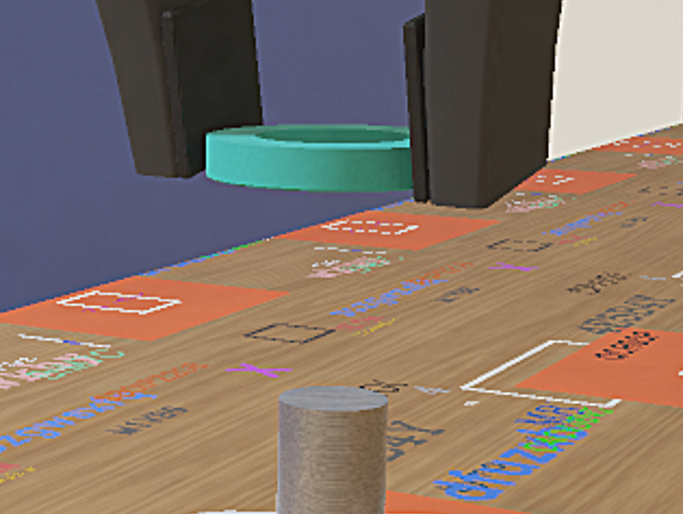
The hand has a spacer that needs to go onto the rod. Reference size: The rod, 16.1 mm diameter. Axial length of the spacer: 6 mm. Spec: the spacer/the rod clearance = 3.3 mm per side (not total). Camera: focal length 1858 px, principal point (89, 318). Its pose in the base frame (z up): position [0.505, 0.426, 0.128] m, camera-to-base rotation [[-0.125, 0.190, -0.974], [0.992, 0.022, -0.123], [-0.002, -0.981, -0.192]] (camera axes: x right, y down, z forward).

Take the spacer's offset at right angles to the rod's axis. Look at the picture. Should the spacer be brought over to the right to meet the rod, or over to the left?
right
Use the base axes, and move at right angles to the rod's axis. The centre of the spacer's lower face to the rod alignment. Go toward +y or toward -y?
+y
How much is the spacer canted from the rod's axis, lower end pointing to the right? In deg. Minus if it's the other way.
0
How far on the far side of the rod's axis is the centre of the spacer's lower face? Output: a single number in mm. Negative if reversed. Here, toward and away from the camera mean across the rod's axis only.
-0.6
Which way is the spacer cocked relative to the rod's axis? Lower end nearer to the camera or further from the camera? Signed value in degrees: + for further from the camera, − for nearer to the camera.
0
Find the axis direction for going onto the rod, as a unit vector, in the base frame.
[0.00, 0.00, -1.00]
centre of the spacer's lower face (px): (332, 176)
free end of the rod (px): (333, 398)
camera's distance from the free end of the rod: 27.8 cm
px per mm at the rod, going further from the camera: 1.6
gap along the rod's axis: 33.0 mm
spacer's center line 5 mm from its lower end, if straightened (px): (333, 142)
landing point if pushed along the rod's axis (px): (327, 398)
